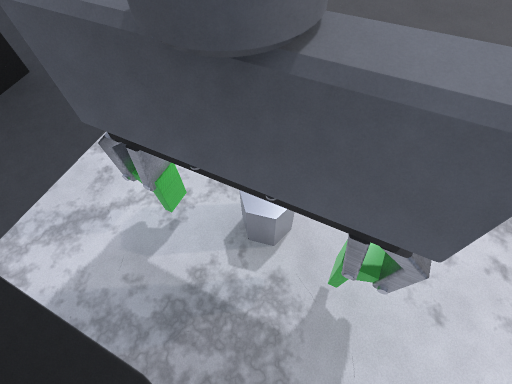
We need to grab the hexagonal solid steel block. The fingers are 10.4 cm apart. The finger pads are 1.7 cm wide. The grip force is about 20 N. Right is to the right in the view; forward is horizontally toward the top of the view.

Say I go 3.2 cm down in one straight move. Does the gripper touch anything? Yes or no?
Yes
